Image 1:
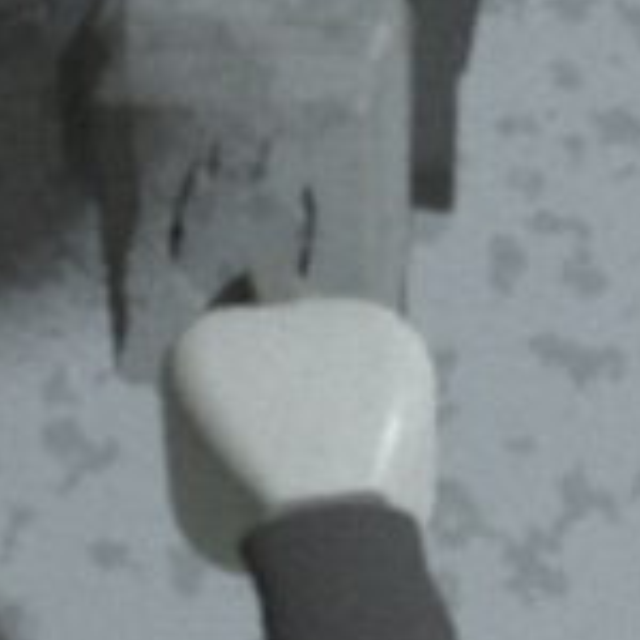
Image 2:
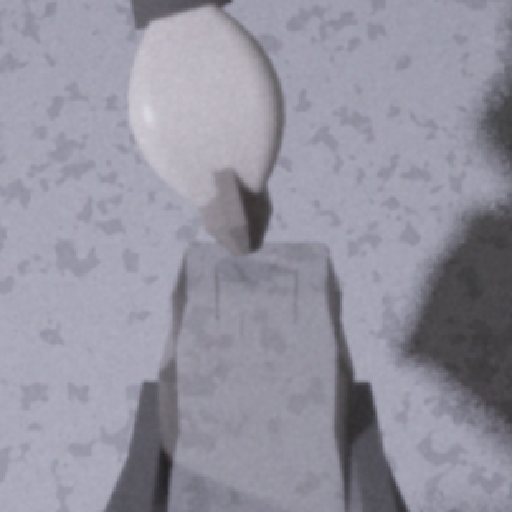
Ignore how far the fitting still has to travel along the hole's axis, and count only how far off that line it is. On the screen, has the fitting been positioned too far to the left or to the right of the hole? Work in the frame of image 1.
It has been positioned too far to the right.
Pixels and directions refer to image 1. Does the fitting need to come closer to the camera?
Yes.
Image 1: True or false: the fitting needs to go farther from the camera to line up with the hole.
False
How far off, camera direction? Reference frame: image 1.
1.7 mm too far from the camera.
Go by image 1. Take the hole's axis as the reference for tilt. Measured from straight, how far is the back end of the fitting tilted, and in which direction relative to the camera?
2°, away from the camera
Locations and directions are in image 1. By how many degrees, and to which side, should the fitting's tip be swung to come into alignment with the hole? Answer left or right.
15 degrees, right
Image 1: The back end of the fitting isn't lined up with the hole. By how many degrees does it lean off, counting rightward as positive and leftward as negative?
+15°
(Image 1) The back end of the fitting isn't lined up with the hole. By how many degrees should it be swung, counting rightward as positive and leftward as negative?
-15°
